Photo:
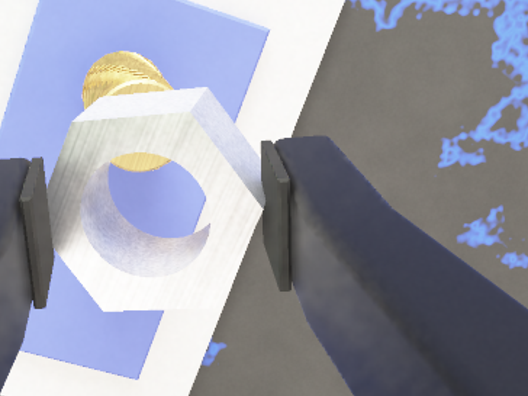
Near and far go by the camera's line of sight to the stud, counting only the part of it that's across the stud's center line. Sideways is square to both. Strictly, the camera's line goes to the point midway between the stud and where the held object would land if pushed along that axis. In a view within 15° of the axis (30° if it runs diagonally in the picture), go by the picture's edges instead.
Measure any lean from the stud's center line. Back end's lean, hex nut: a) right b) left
b

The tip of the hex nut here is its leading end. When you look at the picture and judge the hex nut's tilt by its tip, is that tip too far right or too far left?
The tip is too far right.

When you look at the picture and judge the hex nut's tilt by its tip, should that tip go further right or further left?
The tip should go further left.

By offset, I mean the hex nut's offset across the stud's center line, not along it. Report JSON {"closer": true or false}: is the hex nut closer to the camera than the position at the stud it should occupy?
{"closer": false}

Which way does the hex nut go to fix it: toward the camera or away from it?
Toward the camera, 2.9 mm.
